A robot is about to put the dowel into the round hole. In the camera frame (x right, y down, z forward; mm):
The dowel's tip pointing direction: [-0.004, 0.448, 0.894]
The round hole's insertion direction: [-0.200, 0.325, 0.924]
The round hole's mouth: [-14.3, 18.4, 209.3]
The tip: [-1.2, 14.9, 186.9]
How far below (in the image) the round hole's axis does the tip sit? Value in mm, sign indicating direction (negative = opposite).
+4.2

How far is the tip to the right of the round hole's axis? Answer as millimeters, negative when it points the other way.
+8.3

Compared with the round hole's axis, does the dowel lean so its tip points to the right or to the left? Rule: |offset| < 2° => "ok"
right

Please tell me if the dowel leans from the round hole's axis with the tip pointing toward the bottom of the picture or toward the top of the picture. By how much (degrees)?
down, 7°
